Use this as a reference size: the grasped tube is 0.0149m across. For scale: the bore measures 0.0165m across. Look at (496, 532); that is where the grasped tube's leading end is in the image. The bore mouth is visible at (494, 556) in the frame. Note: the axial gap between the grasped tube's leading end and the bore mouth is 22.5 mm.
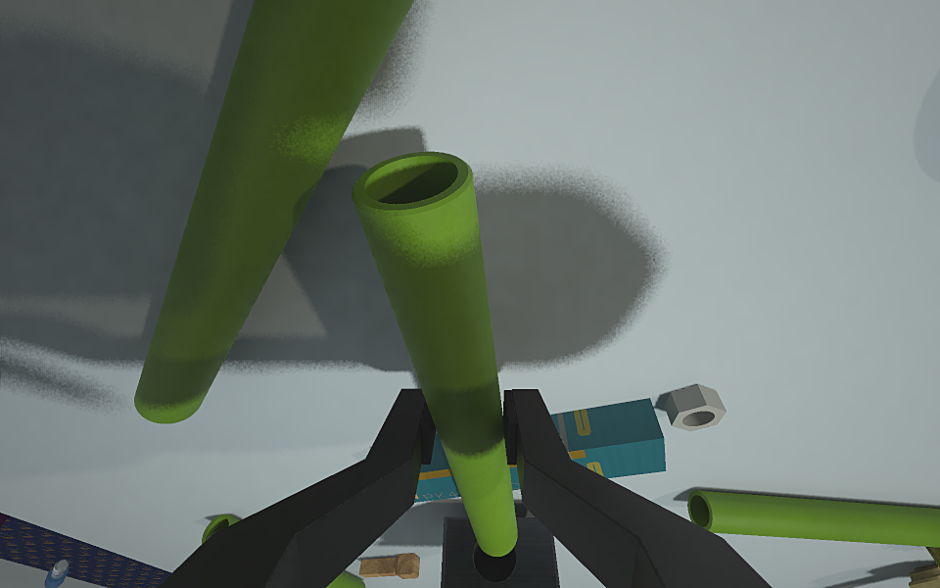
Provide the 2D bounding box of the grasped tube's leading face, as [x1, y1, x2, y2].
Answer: [476, 510, 517, 556]

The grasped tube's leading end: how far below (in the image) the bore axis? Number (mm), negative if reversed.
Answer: -2.1

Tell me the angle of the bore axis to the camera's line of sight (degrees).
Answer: 13

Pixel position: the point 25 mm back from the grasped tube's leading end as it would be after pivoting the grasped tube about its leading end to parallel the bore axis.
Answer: (499, 507)

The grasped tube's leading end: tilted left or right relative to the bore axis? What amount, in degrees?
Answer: 7° right

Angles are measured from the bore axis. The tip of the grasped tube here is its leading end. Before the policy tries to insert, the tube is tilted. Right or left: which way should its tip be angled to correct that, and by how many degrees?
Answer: Left, 7 degrees

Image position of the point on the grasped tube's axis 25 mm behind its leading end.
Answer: (490, 507)

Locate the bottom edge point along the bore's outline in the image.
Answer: (495, 582)

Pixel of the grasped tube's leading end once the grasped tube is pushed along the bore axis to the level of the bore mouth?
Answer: (494, 550)
